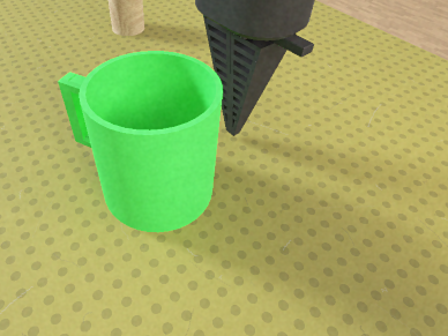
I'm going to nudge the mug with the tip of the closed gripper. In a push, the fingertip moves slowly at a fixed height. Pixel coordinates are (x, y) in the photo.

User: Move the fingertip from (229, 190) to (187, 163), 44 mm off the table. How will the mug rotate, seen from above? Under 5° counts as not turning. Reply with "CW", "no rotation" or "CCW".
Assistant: no rotation
